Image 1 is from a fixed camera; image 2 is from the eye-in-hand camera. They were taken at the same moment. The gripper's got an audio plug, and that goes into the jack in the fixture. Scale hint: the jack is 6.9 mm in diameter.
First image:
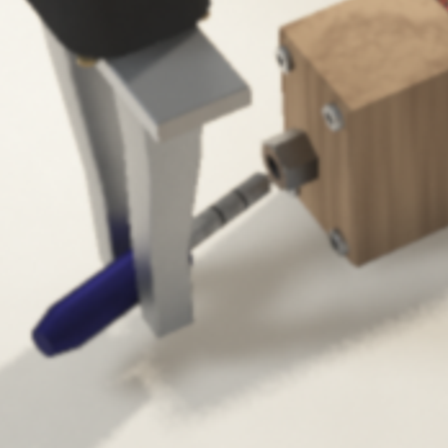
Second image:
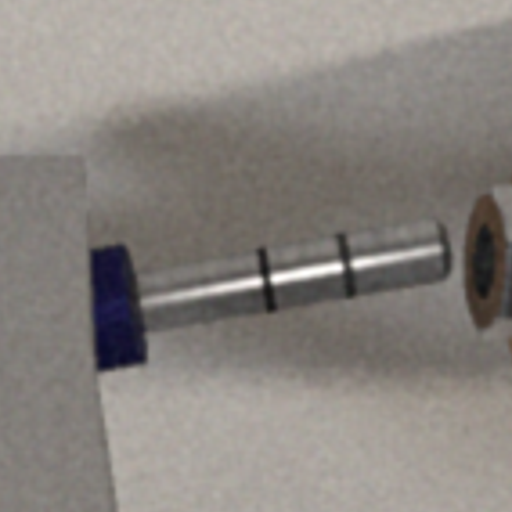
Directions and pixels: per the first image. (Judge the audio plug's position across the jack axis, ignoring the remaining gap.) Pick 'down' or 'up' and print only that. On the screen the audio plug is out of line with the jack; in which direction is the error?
down
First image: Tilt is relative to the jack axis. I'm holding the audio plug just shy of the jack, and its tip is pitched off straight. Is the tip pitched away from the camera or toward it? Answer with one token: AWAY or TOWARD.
AWAY
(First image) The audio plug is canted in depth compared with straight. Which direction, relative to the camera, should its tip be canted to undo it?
Toward the camera
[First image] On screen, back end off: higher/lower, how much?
Lower, 11.3°
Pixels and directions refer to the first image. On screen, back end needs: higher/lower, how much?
Higher, 11.3°
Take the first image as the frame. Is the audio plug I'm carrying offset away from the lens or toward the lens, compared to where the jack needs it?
It's offset away from the lens.
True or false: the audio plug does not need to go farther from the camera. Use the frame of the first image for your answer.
True
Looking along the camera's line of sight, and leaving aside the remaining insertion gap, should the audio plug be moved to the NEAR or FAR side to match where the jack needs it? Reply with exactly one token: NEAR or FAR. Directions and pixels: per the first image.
NEAR
